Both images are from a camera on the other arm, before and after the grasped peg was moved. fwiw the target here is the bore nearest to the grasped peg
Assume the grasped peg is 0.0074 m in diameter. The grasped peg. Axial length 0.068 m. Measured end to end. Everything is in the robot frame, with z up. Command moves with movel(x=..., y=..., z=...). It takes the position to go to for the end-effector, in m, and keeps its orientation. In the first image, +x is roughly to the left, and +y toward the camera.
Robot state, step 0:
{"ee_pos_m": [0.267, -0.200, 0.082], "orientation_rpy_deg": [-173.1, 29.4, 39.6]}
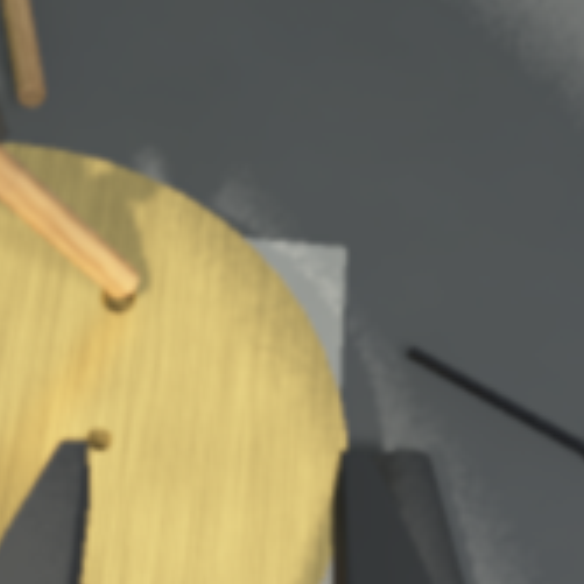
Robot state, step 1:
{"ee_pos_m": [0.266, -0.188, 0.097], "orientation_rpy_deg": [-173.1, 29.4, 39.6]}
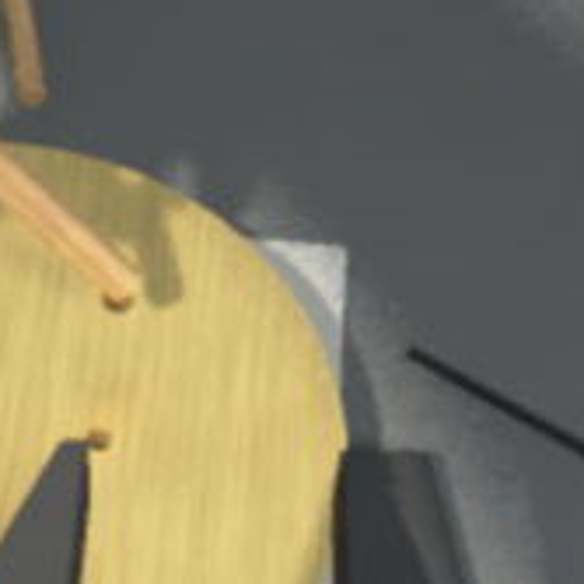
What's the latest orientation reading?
[-173.1, 29.4, 39.6]

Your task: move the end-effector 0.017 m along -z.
movel(x=0.266, y=-0.188, z=0.080)
